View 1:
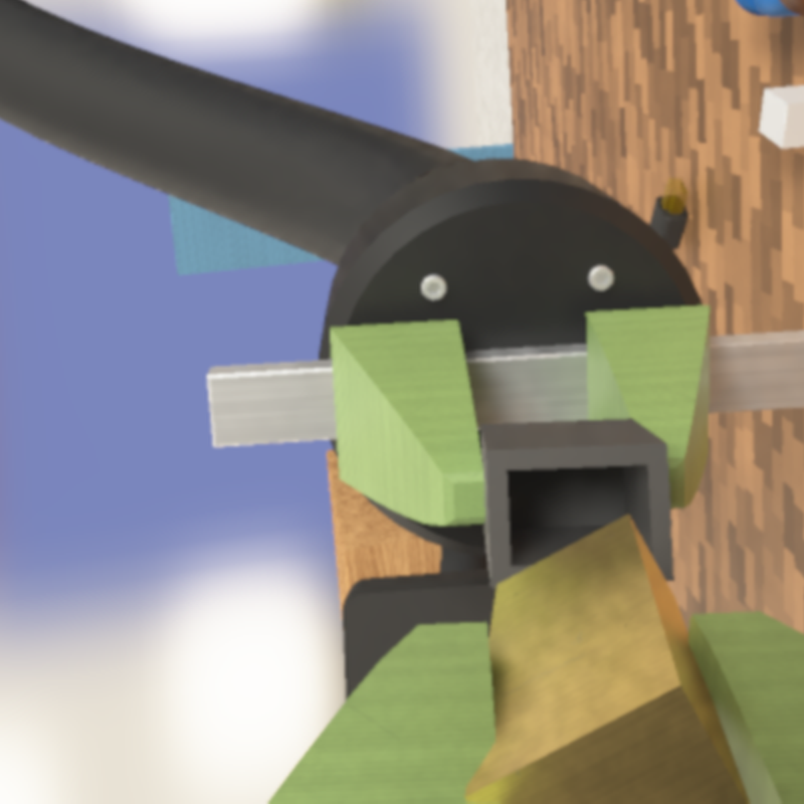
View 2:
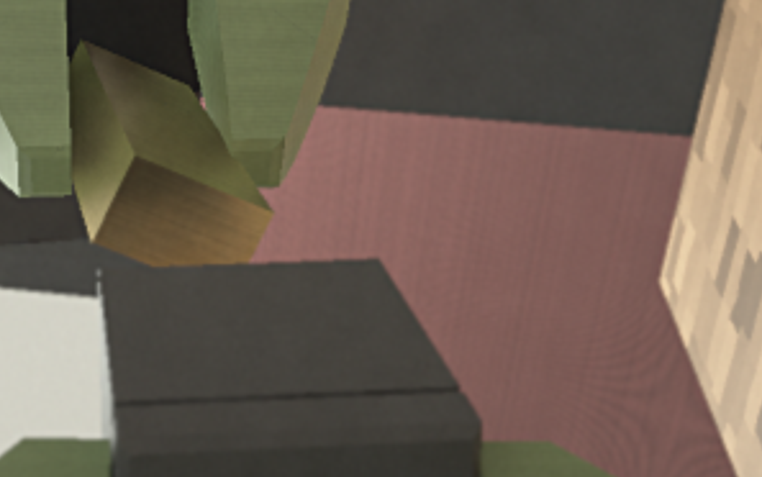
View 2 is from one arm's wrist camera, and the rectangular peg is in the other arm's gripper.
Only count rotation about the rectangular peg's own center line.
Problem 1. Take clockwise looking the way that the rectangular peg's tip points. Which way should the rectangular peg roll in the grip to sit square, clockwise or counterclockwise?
clockwise
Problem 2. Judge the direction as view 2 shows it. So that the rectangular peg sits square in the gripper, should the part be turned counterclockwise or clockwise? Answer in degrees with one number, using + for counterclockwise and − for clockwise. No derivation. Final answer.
27
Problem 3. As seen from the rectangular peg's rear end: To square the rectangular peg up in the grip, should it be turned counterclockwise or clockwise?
clockwise
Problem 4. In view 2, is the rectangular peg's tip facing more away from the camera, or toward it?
toward
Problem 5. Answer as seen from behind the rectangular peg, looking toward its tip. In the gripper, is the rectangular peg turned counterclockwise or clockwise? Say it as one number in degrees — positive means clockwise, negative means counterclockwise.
-27
